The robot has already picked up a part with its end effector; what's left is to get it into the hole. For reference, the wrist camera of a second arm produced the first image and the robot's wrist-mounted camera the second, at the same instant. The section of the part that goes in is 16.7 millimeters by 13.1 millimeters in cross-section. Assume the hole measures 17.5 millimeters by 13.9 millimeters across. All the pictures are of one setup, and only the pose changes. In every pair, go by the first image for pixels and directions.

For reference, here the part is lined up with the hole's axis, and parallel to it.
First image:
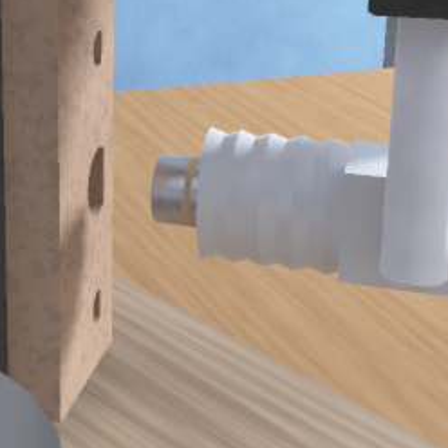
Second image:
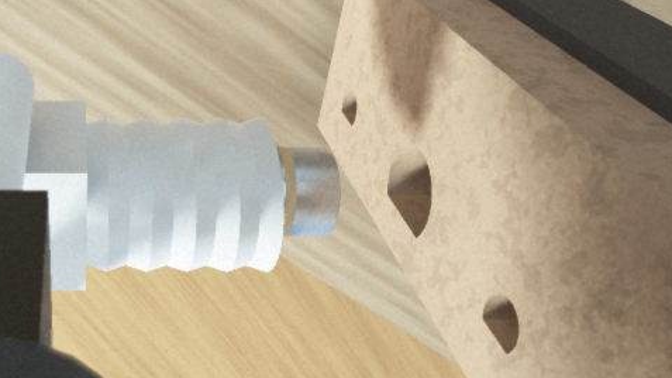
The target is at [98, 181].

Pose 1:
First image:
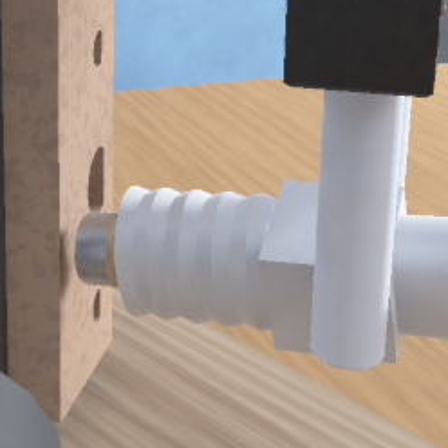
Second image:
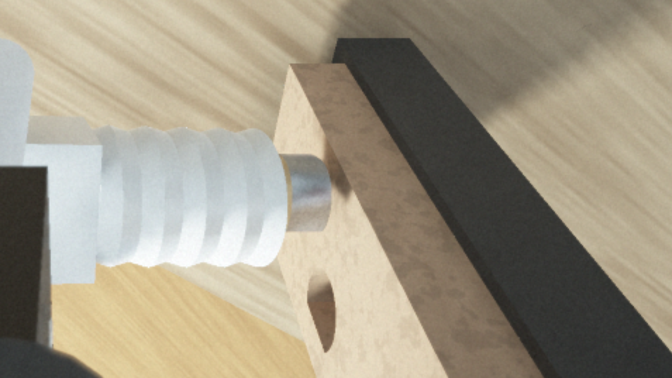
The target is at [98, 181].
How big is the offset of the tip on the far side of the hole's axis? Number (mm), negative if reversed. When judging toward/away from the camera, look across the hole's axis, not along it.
-19.6
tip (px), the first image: [87, 247]
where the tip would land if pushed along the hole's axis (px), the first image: [68, 244]
